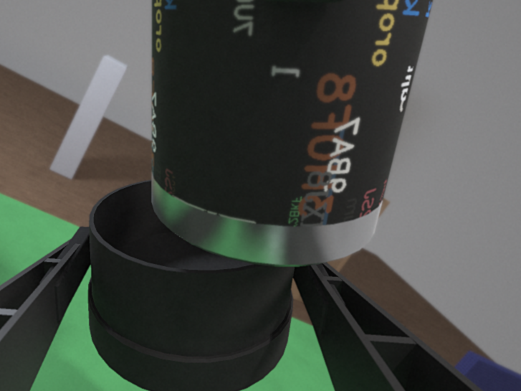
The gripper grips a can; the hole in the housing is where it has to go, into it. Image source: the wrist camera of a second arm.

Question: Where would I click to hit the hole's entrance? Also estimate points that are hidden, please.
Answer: [193, 212]
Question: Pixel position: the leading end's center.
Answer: [257, 204]
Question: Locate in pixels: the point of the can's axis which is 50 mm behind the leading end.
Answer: [276, 35]
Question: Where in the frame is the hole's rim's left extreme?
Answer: [99, 203]
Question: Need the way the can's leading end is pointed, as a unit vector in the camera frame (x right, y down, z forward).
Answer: [-0.03, 0.93, 0.36]
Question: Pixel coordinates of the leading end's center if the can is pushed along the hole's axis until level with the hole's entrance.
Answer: [254, 232]
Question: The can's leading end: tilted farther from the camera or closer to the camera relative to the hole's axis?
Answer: Farther
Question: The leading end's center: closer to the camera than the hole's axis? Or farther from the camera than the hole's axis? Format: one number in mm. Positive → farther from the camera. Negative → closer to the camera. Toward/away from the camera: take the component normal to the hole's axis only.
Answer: -9.9
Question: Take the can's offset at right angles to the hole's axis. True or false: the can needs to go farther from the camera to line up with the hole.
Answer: True
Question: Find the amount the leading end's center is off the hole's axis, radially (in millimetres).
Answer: 22.8 mm
